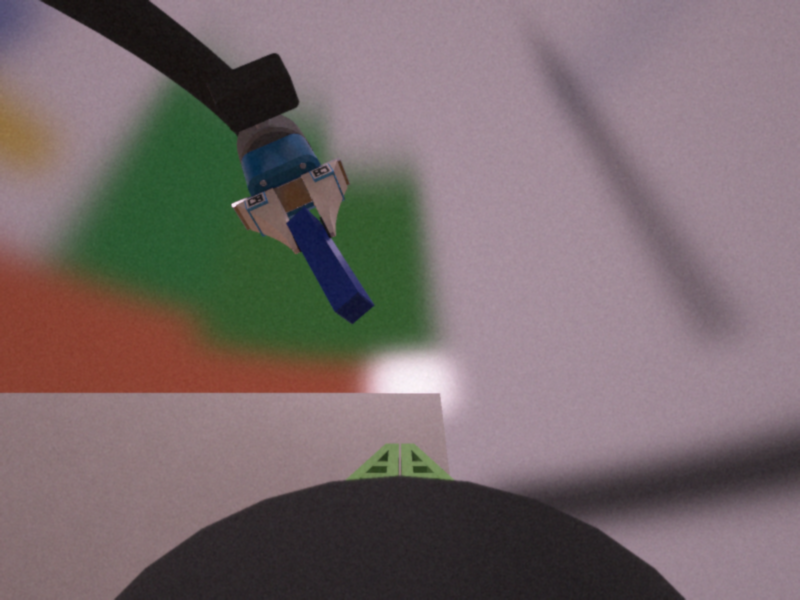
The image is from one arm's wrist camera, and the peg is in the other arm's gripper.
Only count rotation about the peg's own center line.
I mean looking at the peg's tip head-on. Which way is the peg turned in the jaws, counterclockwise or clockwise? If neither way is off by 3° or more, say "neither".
Counterclockwise
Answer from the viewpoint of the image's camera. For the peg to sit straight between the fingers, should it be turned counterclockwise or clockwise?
Clockwise
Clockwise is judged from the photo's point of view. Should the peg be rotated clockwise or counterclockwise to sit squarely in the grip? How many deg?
Clockwise, 17.8°
